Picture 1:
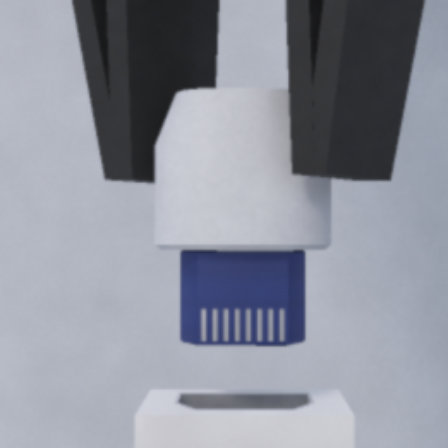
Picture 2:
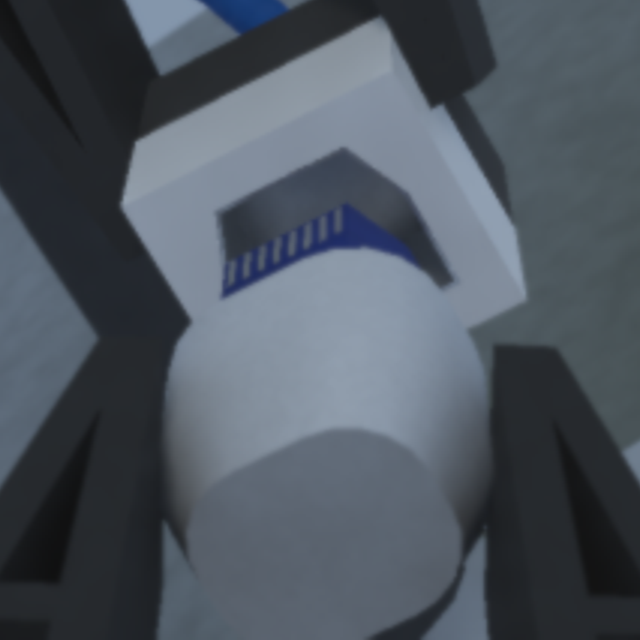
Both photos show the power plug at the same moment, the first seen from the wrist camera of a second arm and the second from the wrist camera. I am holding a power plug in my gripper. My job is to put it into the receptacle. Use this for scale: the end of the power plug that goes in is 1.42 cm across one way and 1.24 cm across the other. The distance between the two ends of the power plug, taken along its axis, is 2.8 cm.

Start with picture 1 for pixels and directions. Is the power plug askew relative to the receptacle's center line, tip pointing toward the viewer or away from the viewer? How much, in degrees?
0°
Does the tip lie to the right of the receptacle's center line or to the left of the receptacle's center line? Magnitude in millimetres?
0.2 mm left
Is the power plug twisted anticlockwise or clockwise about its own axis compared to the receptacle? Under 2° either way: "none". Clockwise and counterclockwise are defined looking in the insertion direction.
none
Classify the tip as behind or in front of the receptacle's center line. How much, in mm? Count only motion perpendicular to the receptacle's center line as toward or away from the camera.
0.3 mm behind
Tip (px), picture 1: [242, 341]
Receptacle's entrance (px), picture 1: [244, 401]
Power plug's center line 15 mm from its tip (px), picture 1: [243, 209]
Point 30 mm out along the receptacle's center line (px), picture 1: [244, 137]
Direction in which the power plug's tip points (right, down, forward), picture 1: [0.00, 1.00, -0.09]
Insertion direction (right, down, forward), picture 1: [0.00, 1.00, -0.09]
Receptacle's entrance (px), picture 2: [324, 253]
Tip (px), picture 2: [328, 301]
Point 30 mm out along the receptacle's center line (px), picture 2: [319, 491]
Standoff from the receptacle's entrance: 6.7 mm
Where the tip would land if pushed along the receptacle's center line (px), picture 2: [328, 256]
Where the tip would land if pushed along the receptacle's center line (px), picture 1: [242, 401]
